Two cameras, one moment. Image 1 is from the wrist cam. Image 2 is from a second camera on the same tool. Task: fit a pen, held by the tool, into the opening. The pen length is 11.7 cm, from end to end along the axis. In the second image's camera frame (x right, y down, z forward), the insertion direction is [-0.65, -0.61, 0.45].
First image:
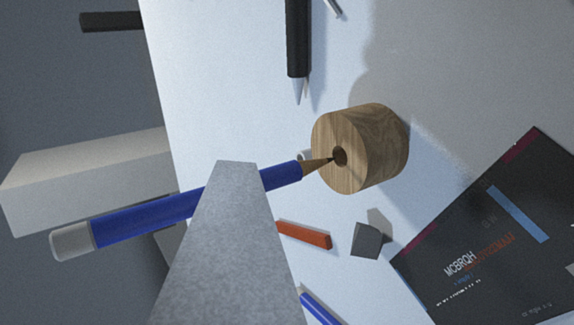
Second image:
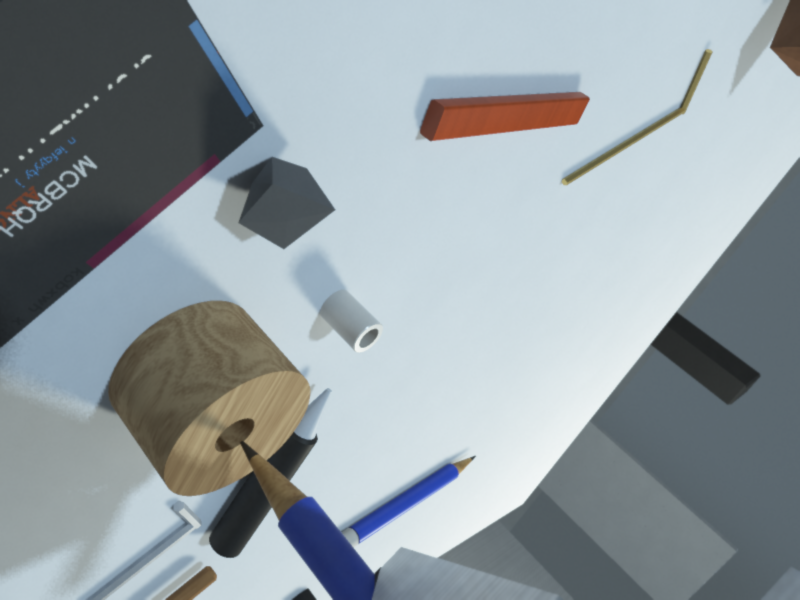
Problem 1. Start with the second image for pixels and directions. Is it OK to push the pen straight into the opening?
Yes. It's lined up and straight, so slide it straight in.
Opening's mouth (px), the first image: (339, 156)
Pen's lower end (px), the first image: (335, 158)
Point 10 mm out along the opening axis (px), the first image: (323, 161)
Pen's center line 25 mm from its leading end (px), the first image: (292, 171)
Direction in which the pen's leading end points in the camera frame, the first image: [0.84, -0.25, 0.48]
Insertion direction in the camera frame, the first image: [0.84, -0.25, 0.47]
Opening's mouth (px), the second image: (235, 435)
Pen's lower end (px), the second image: (241, 442)
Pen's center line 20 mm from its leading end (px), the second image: (288, 502)
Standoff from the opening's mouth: 3 mm
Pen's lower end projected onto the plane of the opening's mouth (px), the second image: (235, 434)
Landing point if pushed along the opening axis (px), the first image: (339, 156)
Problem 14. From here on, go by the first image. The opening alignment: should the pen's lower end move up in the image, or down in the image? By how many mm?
0 mm
